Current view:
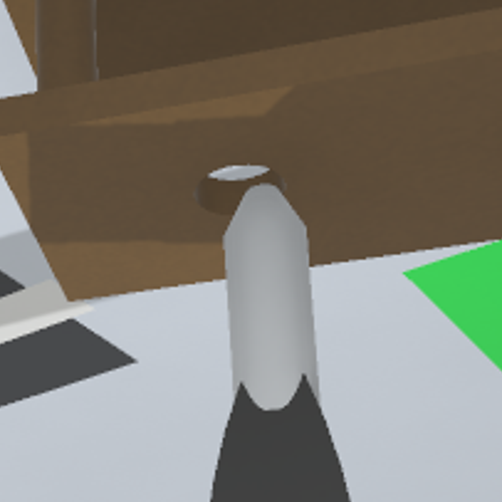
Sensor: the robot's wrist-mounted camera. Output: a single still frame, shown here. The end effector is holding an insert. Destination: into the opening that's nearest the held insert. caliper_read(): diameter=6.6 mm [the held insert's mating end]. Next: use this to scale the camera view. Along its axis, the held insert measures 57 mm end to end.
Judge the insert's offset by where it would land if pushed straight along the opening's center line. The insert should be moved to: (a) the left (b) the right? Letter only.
a
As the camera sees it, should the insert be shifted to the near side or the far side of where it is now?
the far side
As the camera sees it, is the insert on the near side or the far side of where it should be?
the near side
